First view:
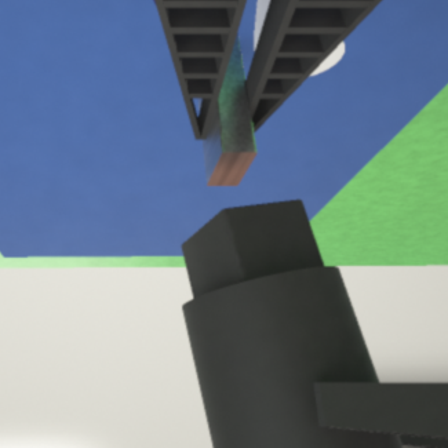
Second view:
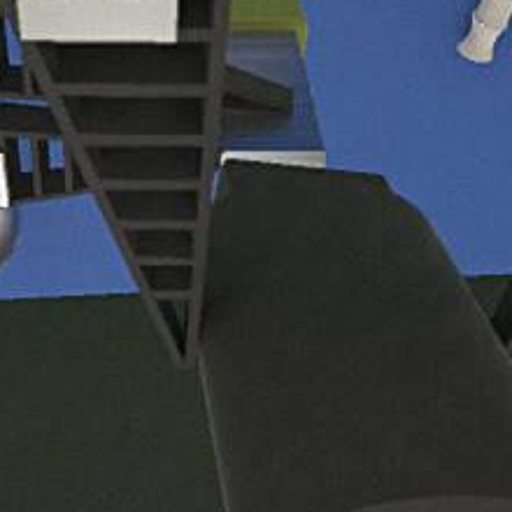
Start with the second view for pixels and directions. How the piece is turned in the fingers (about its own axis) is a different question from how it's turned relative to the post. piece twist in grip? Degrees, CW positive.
+8°

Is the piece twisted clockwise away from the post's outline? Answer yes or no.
Yes

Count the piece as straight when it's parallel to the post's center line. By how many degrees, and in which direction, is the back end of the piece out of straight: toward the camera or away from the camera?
8°, toward the camera

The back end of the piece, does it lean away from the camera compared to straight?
No

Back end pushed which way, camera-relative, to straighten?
Away from the camera.

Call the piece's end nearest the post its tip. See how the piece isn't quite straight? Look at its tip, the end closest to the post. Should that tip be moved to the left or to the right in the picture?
Right

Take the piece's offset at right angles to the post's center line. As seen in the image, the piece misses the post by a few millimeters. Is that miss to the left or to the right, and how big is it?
To the right, 2.8 mm

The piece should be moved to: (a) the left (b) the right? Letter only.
a

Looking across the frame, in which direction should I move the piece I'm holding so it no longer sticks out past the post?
To the left.
